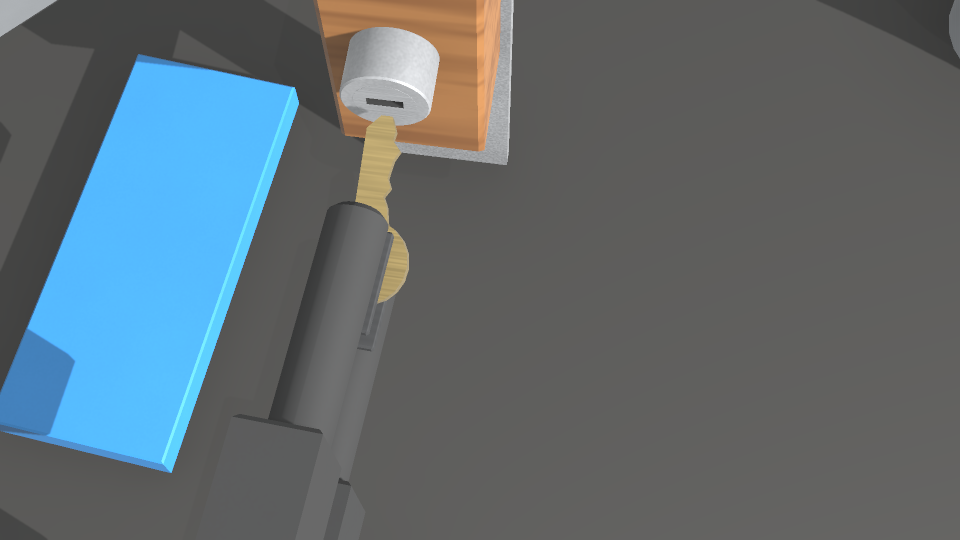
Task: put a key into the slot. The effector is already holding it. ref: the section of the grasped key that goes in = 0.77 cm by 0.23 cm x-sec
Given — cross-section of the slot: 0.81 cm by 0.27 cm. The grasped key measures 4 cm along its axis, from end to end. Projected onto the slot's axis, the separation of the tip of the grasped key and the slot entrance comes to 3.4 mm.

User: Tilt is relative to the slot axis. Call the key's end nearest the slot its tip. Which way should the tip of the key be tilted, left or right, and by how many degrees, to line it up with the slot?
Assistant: Right, 2 degrees
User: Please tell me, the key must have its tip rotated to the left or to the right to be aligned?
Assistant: To the right.
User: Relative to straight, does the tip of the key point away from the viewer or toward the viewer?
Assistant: toward
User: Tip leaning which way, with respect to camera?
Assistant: Toward the camera.
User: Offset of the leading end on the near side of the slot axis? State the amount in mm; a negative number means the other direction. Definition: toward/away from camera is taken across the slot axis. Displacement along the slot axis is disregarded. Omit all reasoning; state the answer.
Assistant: 0.5
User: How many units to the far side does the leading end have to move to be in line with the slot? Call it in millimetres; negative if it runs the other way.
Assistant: 0.5
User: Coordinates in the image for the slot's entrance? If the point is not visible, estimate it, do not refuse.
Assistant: [384, 102]
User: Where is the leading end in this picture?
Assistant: [387, 117]
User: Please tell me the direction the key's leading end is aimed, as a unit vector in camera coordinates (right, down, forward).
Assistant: [0.14, -0.99, 0.08]
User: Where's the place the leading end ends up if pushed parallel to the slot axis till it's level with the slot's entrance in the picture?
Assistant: [390, 103]
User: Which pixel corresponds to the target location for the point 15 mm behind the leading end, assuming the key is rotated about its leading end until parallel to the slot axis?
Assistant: [375, 179]
